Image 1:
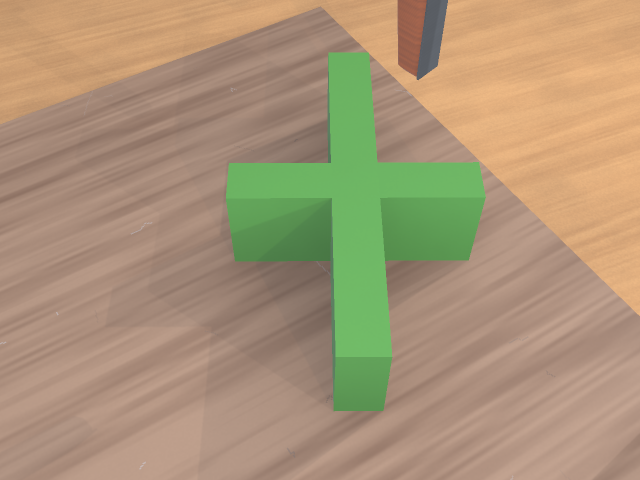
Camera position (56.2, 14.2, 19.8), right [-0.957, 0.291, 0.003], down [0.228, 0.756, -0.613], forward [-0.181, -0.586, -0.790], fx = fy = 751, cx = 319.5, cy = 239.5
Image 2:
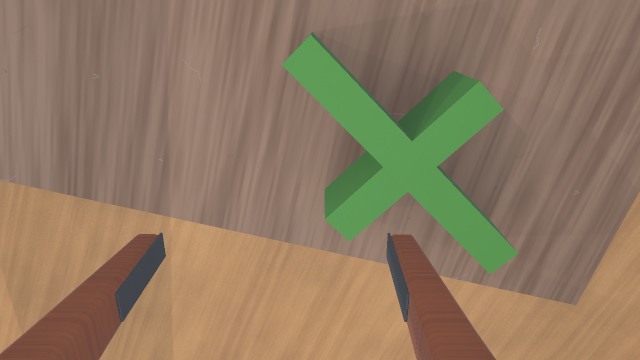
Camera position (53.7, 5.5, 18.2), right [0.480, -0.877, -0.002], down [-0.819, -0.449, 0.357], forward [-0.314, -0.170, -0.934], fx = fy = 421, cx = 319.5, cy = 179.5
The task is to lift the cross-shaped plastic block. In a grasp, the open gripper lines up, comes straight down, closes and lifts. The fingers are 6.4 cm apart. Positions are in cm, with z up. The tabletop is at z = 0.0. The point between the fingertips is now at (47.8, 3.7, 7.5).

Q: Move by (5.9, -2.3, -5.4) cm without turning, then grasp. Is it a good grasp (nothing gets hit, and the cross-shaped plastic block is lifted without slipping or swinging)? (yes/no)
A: no

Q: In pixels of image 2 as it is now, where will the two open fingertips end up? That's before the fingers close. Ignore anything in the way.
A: (331, 77) and (502, 77)

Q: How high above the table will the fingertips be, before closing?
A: 2.2 cm
